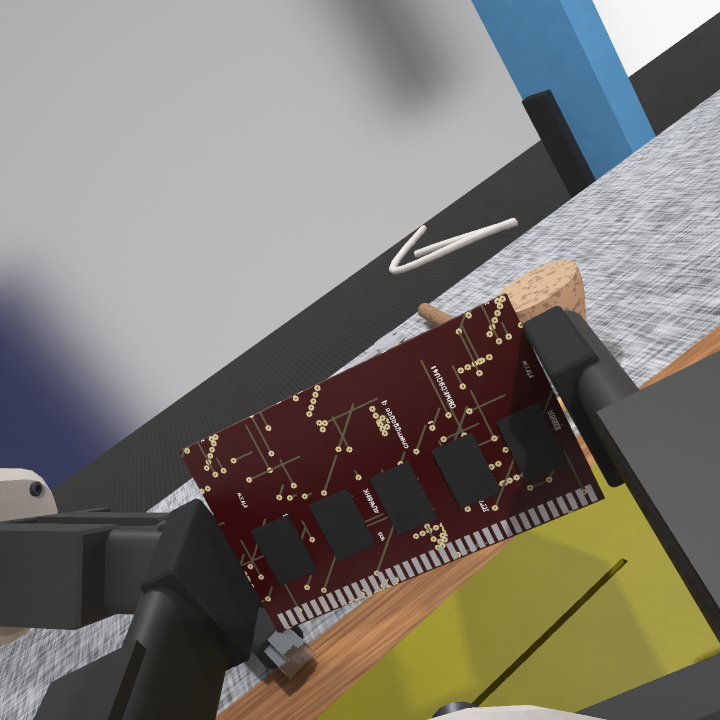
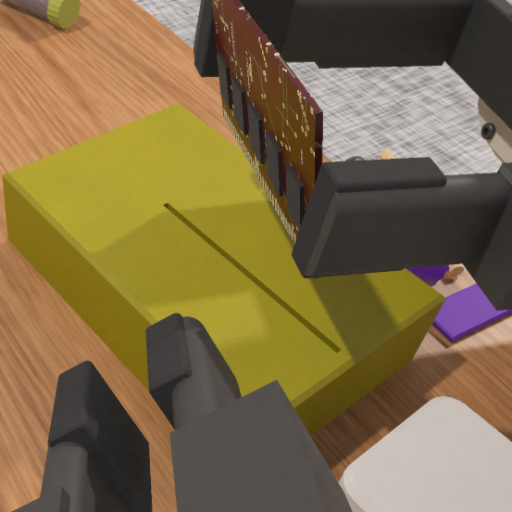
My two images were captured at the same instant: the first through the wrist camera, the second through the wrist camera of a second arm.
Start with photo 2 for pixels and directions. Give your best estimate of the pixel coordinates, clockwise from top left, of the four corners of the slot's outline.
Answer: (165, 206), (169, 204), (338, 347), (333, 350)
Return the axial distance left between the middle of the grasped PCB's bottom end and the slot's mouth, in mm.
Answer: 32.6 mm
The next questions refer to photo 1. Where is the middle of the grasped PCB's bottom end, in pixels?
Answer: (434, 567)
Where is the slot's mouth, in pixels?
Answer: (508, 672)
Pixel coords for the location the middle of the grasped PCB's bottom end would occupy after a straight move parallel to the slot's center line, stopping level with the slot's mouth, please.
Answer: (508, 672)
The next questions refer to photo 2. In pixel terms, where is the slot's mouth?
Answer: (244, 271)
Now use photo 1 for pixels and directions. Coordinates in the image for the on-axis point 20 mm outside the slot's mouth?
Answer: (464, 609)
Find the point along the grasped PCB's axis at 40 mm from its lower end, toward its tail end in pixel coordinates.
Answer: (346, 397)
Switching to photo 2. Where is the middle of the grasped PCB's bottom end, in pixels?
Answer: (265, 186)
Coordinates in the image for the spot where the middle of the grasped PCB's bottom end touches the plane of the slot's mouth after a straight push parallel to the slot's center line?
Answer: (244, 271)
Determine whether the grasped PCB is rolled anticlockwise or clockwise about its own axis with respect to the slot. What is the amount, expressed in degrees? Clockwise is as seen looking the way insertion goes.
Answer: Clockwise, 27°
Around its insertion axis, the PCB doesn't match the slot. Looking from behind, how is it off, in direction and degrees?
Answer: Clockwise by 27°
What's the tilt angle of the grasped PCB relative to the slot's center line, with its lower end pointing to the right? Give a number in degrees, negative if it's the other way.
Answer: 13
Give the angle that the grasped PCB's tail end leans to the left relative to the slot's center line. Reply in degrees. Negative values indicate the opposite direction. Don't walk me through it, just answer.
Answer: 13
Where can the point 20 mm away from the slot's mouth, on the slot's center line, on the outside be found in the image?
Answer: (256, 221)
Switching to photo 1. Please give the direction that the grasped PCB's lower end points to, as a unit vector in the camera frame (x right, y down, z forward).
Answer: [0.45, 0.89, 0.11]
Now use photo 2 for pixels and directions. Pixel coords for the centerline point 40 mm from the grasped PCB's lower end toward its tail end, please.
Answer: (257, 48)
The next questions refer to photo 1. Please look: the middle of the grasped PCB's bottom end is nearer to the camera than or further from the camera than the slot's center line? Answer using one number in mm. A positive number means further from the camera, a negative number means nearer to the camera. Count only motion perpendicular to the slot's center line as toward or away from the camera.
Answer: 0.0
